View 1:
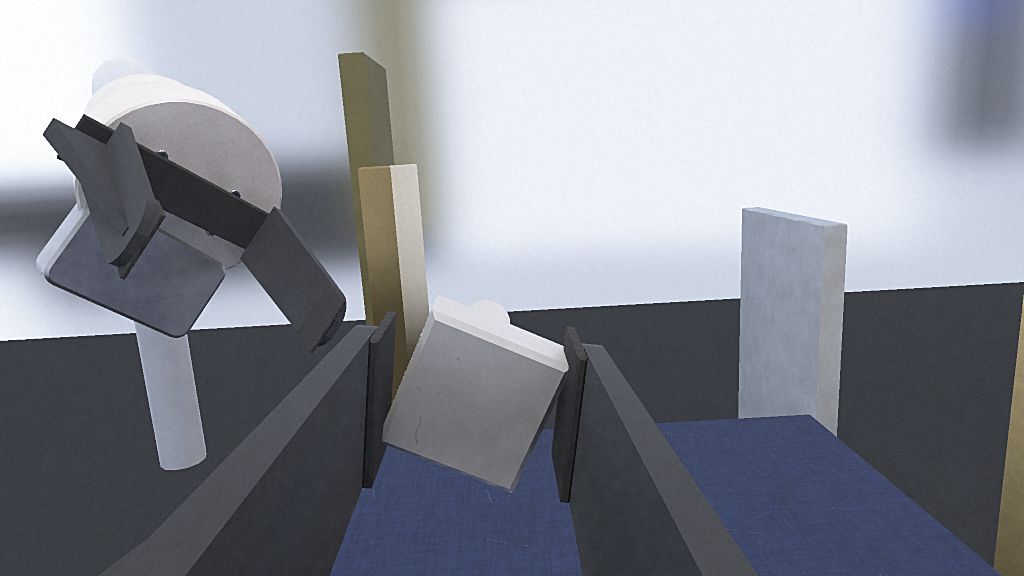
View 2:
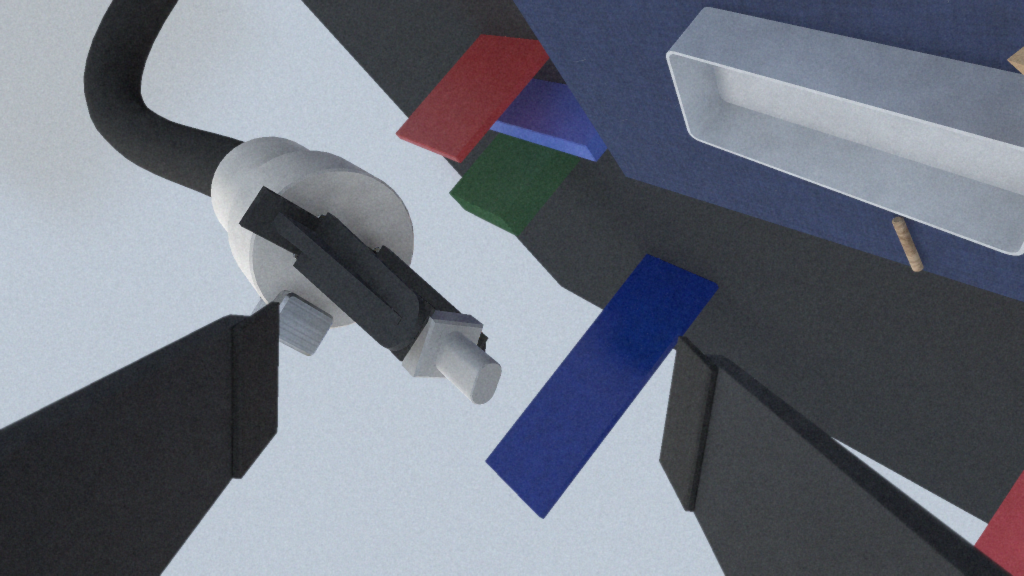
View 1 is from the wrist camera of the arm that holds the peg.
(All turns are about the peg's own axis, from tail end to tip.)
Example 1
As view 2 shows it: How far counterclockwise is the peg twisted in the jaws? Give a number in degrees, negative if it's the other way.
18

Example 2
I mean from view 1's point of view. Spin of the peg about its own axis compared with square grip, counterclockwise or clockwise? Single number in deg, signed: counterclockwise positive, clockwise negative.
-18

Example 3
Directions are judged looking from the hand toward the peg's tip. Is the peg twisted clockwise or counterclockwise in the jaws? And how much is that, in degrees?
Clockwise, 18°
